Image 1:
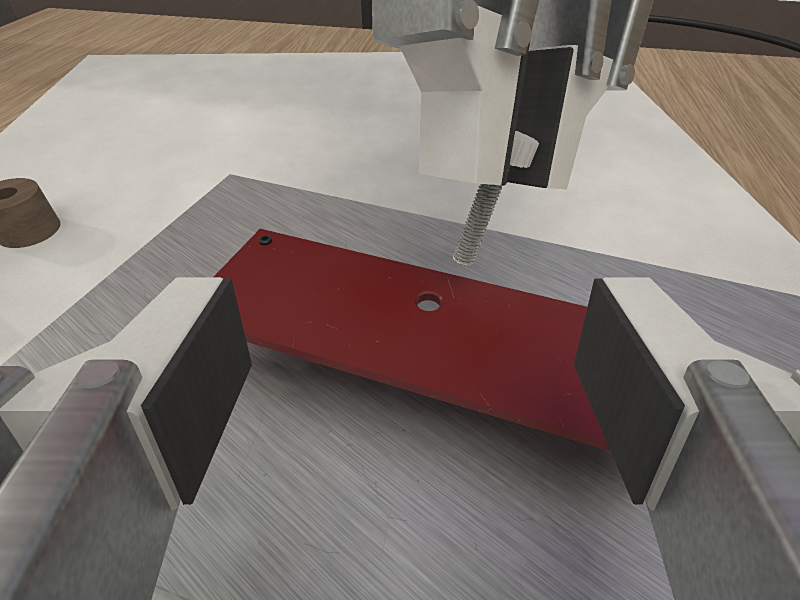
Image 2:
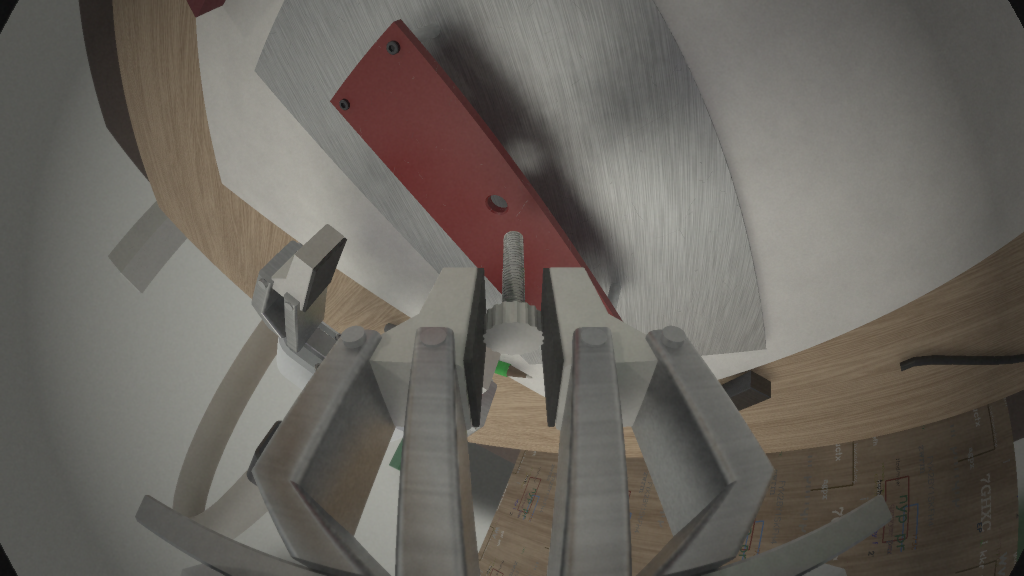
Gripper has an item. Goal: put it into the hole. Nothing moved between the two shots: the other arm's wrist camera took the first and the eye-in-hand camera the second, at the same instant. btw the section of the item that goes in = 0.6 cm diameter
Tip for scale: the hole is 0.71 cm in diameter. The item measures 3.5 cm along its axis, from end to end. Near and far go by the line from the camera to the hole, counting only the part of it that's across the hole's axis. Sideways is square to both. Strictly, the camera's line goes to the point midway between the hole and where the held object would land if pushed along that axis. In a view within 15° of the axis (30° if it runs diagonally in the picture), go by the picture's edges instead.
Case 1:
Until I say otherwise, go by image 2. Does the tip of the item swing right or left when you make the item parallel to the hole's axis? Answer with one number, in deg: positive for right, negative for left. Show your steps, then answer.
Tip at (513, 238)
30 mm back along its center line: (513, 321)
If it were straight, that would be at (470, 318)
The difference has a component of 36.8 px right
At about 4.08 px/mm, that's 36.8 / 4.08 = 9.0 mm
Its tail end leans asin(9.0 / 30) = 17° that way, so its tip points left
Answer: 17
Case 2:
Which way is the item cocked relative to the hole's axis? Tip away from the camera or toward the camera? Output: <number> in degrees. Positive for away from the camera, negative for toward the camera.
11
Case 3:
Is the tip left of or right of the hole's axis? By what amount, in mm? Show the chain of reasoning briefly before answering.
Tip at (513, 238), hole at (496, 204)
Gap along the axis ≈ 11.3 mm
Pushed straight in, it lands at (526, 214)
Its miss has a component of 30.3 px right
Scale that way ≈ 3.13 px/mm
Offset = 30.3 / 3.13 = 9.7 mm
Answer: right, 9.7 mm
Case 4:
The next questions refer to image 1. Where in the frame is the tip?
(462, 260)
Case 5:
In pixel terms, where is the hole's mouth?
(428, 300)
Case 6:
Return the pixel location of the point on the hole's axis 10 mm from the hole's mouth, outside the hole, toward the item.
(430, 274)
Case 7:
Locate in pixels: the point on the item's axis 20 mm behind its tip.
(488, 193)
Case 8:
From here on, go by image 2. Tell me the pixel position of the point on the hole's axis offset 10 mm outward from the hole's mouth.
(484, 224)
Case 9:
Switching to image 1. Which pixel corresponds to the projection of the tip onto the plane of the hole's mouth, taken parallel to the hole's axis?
(459, 290)
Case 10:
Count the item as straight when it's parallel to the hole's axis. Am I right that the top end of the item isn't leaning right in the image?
No
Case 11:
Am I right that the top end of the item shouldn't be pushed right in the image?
Yes
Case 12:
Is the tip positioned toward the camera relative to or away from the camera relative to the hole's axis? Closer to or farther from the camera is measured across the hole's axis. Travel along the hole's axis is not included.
away
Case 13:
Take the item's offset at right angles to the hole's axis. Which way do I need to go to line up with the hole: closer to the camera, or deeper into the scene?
Closer to the camera.
